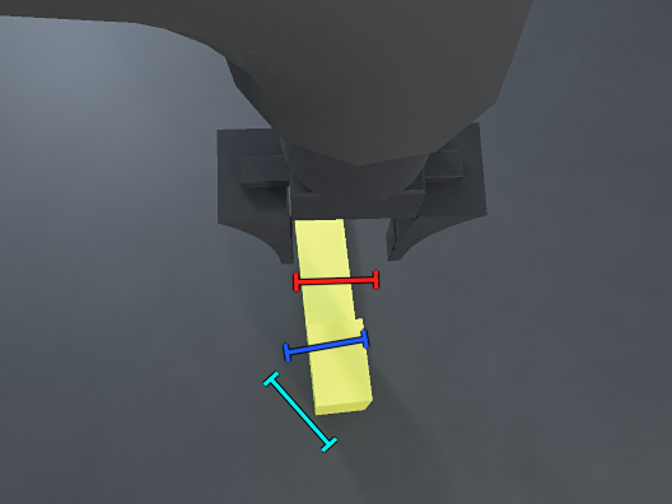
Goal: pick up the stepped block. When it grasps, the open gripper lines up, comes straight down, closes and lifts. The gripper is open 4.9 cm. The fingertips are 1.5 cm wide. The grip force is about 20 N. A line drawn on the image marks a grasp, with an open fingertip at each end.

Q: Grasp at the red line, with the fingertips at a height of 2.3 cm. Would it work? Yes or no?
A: No
